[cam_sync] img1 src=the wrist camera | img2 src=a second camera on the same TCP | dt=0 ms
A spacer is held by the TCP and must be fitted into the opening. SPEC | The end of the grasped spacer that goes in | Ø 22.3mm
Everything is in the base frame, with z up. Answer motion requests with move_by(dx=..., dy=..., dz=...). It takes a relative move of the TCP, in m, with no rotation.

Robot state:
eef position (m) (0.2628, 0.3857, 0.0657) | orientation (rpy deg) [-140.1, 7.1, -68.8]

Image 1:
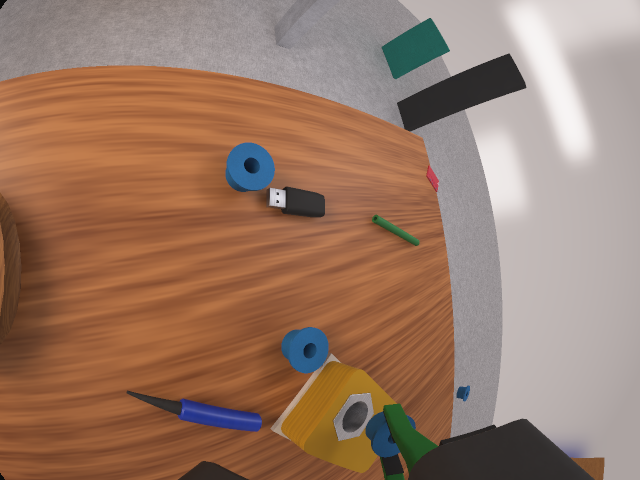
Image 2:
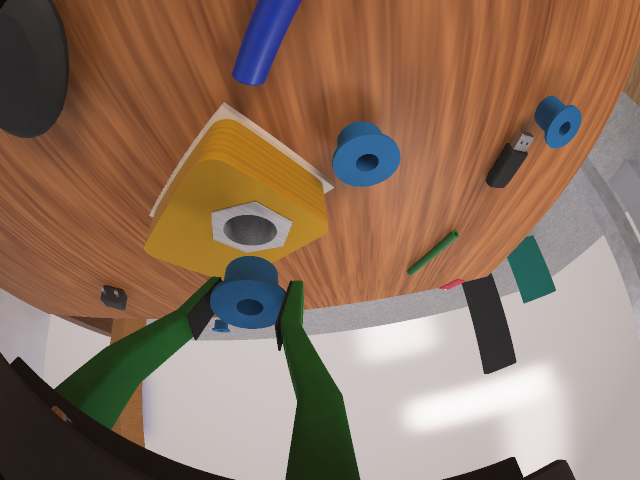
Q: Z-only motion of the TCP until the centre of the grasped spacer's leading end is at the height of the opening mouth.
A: move_by(dx=0.0000, dy=0.0000, dz=-0.0222)
